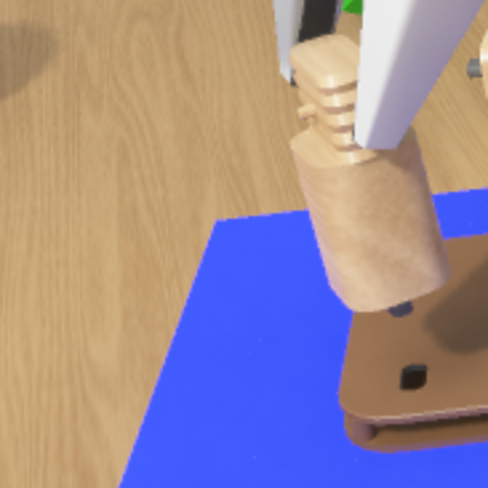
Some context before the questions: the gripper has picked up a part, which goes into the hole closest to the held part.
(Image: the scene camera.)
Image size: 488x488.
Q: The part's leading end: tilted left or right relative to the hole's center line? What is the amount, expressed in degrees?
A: 4 degrees right

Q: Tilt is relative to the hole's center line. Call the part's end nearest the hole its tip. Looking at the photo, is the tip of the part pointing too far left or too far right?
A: It's pointing too far right.

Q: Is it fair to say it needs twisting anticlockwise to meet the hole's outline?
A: No

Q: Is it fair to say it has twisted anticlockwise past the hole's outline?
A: Yes

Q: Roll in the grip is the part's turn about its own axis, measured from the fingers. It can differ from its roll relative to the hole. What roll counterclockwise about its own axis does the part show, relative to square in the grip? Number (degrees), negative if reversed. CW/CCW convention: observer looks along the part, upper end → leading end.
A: -6

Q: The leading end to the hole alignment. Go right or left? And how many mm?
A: 0.5 mm right

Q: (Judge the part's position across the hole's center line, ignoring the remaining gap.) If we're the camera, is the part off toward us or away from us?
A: toward us

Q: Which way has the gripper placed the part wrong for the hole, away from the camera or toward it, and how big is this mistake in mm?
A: Toward the camera, 2.5 mm.

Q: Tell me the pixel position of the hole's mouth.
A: (413, 377)

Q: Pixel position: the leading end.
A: (397, 307)

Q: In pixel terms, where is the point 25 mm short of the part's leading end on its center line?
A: (369, 201)

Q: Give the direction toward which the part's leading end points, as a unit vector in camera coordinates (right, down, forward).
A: [0.17, 0.89, 0.43]

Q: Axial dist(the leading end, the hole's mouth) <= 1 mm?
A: no

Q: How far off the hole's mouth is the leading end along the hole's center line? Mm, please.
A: 18.7 mm

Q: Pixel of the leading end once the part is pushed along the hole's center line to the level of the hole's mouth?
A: (412, 383)
